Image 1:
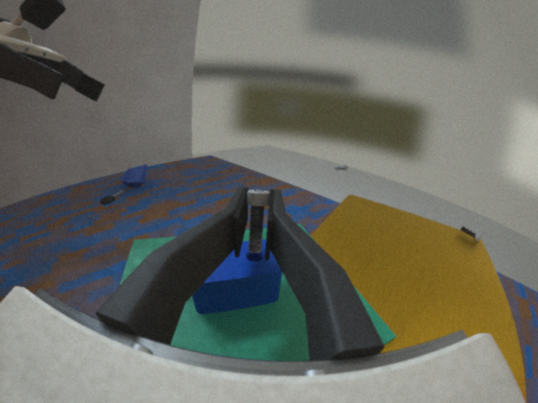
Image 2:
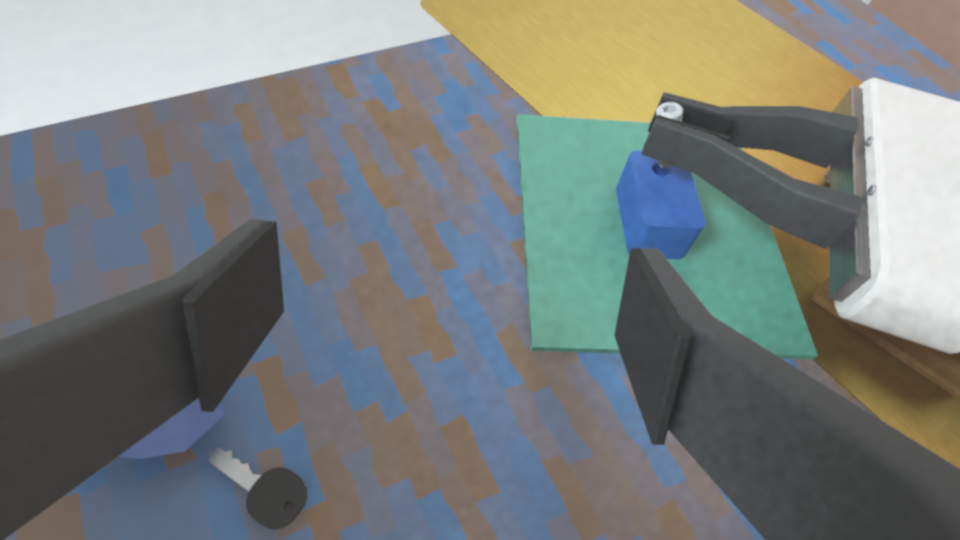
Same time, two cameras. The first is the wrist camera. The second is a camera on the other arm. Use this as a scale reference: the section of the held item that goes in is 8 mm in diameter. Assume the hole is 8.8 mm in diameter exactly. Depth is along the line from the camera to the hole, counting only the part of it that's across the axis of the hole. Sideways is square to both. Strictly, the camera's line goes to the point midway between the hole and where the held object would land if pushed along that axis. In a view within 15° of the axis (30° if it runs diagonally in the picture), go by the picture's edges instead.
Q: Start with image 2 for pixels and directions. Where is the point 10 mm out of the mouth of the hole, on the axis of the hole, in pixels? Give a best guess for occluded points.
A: (667, 155)
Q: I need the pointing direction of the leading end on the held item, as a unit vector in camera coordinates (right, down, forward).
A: [0.19, 0.63, 0.76]
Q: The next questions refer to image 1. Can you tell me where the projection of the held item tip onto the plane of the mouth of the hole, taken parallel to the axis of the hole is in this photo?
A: (254, 256)
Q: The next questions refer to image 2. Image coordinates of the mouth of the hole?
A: (661, 169)
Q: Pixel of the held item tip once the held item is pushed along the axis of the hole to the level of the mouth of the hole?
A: (662, 169)
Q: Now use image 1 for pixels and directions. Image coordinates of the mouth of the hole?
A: (254, 255)
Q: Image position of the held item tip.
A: (254, 250)
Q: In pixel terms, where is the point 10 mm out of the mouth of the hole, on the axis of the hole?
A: (255, 242)
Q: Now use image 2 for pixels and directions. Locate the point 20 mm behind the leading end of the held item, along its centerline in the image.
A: (667, 132)
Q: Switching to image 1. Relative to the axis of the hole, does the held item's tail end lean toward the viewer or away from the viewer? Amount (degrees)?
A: Away, 16.5 degrees
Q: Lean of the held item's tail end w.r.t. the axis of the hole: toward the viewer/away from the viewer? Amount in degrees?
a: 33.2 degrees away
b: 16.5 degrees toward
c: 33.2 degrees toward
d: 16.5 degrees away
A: d
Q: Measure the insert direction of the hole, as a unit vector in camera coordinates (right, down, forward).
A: [-0.07, 0.91, 0.41]
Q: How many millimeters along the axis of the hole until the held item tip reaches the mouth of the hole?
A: 4.7 mm
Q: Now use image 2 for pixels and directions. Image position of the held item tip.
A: (665, 163)
